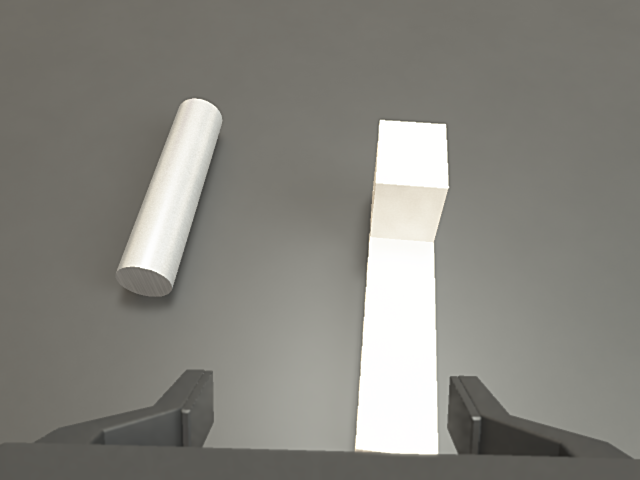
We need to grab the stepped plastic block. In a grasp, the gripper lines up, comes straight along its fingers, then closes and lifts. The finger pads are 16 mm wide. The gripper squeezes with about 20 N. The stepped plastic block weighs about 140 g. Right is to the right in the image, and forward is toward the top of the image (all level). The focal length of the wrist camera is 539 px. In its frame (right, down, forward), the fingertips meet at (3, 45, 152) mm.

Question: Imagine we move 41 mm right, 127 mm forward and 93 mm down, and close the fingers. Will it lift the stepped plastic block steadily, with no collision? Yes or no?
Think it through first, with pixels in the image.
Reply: Open fingertips: (341, 234) and (459, 236)
Their height above the table: 11 mm
Way in: clear.
The fingers overlap it by 18 mm from their tips.
Width at the pads: 35 mm
Once gripped, the pads press on it about 5° from head-on.
Weight: about 140 g
Center of mass: (402, 244)
The pads can hold that.
Answer: Yes

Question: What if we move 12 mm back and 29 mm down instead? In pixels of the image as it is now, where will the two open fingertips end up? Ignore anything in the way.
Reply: (225, 466) and (436, 472)

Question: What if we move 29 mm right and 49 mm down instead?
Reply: (317, 445) and (503, 450)

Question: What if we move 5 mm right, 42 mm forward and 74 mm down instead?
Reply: (264, 364) and (415, 367)

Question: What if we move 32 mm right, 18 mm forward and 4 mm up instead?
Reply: (327, 332) and (552, 337)

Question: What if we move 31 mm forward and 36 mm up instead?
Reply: (204, 230) and (456, 235)
